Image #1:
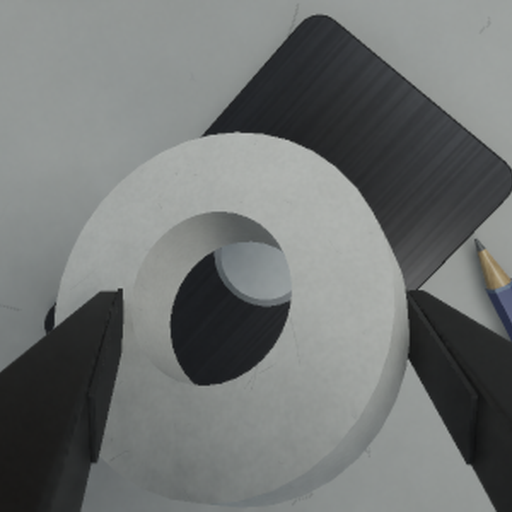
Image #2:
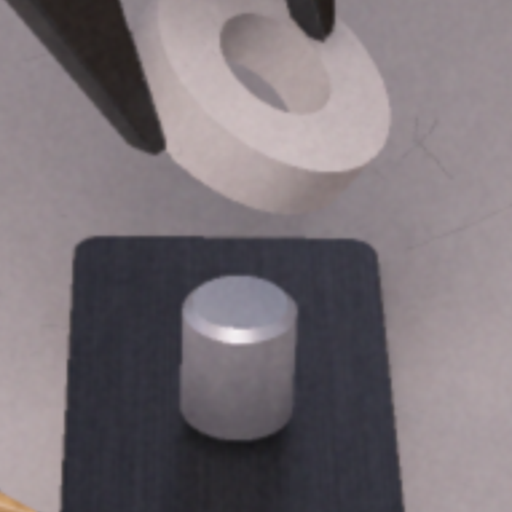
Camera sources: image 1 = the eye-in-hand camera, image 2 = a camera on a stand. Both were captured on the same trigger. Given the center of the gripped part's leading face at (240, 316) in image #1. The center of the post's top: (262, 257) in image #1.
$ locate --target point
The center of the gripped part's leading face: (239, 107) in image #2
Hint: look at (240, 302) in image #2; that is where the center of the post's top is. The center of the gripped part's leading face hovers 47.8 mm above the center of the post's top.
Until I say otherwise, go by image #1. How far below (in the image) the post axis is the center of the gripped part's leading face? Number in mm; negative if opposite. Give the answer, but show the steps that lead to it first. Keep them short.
Leading end at (240, 316), post at (262, 257)
Gap along the axis ≈ 47.8 mm
Pushed straight on, it lands at (270, 258)
Its miss has a component of 0.9 px down in the image
Scale that way ≈ 4.28 px/mm
Offset = 0.9 / 4.28 = 0.2 mm
Final answer: 0.2

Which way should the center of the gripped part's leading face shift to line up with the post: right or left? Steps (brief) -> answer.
Leading end at (240, 316), post at (262, 257)
Gap along the axis ≈ 47.8 mm
Pushed straight on, it lands at (270, 258)
Its miss has a component of 8.0 px right
Scale that way ≈ 4.27 px/mm
Offset = 8.0 / 4.27 = 1.9 mm
Final answer: Left

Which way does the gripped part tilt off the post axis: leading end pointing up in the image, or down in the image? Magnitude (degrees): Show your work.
Leading end at (240, 316)
10 mm back along its center line: (218, 300)
If it were straight, that would be at (230, 336)
The difference has a component of 31.8 px up in the image
At about 6.65 px/mm, that's 31.8 / 6.65 = 4.8 mm
Its back end leans asin(4.8 / 10) = 29° that way, so its leading end points down in the image
Final answer: Down, 29°

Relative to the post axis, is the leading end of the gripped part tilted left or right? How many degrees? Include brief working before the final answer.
Leading end at (240, 316)
10 mm back along its center line: (218, 300)
If it were straight, that would be at (230, 336)
The difference has a component of 14.4 px left
At about 6.52 px/mm, that's 14.4 / 6.52 = 2.2 mm
Its back end leans asin(2.2 / 10) = 13° that way, so its leading end points right
Final answer: Right, 13°
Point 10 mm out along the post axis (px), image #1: (257, 266)
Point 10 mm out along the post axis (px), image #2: (241, 262)
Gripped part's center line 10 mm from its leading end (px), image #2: (264, 76)
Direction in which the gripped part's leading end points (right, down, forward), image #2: [-0.50, 0.62, 0.61]
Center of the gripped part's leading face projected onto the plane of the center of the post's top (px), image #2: (232, 305)

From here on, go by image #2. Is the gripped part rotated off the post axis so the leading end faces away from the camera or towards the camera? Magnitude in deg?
Away, 13°

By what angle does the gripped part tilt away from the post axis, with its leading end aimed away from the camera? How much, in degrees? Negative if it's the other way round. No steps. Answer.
13
